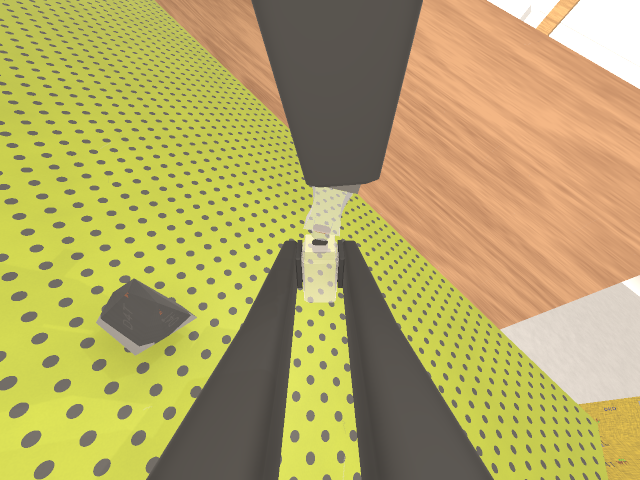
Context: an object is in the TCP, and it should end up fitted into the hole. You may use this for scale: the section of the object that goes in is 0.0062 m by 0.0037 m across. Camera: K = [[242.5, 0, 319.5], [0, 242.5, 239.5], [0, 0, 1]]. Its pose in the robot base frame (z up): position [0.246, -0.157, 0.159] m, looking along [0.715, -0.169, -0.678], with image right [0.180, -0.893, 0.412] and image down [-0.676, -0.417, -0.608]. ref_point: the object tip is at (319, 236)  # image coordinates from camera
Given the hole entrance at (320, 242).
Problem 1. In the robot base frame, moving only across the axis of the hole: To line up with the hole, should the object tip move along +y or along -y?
+y
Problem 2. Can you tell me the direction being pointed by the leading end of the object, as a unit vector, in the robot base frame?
[-0.09, -0.25, -0.96]
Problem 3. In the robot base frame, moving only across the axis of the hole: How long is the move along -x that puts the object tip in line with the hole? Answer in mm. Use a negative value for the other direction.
-11.8
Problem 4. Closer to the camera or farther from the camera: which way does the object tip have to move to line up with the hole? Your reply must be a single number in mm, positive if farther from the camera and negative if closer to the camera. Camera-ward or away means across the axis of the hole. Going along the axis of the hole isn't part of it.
12.0
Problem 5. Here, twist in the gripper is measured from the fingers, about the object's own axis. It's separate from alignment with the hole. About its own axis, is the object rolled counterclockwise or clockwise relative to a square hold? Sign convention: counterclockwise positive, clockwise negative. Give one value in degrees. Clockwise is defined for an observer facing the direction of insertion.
-6.1
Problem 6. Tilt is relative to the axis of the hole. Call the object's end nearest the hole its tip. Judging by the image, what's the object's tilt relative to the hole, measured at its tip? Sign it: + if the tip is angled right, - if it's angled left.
-11.1°
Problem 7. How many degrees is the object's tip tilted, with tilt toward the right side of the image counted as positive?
-11.1°
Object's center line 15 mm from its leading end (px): (329, 200)
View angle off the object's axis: 51.7°
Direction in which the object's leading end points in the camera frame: [-0.19, 0.75, 0.63]
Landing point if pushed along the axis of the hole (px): (319, 263)
